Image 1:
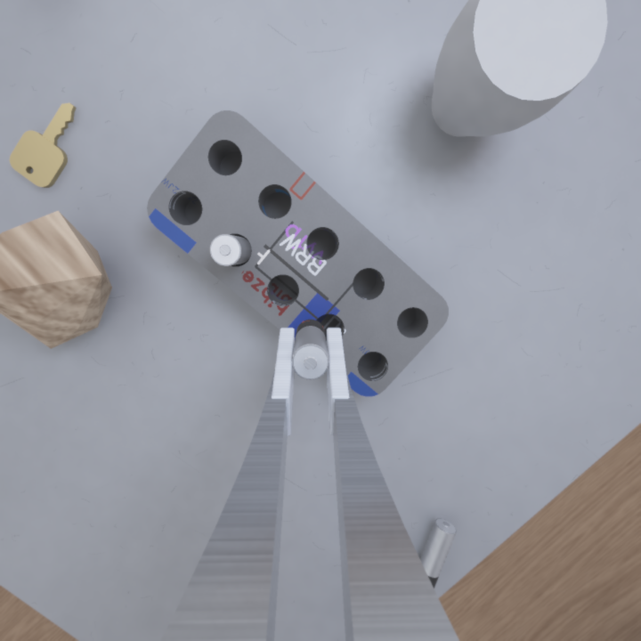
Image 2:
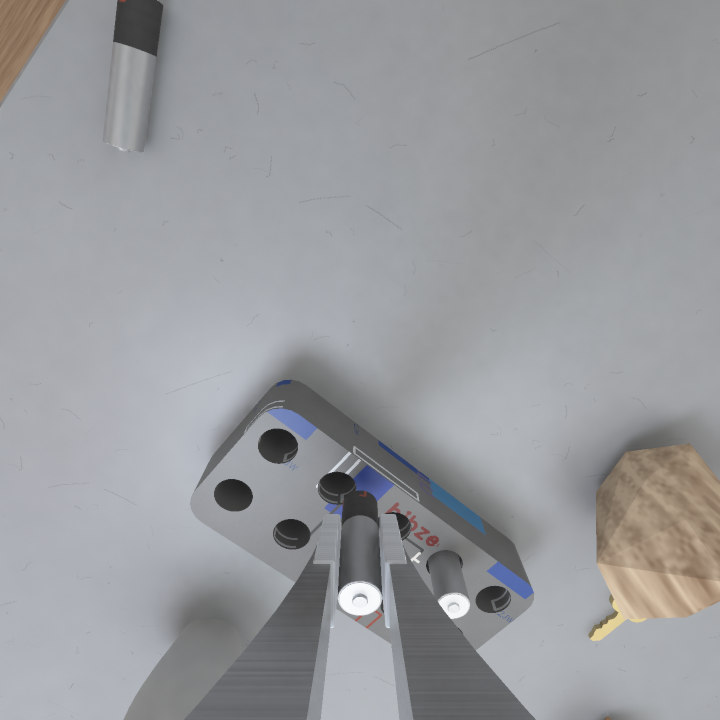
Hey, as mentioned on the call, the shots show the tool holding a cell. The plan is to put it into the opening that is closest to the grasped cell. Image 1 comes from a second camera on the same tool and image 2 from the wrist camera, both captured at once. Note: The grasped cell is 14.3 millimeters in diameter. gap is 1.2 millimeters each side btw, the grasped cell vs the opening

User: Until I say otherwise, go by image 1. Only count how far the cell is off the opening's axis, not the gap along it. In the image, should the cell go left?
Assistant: No

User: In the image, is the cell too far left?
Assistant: Yes

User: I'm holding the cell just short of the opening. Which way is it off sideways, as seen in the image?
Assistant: Left.
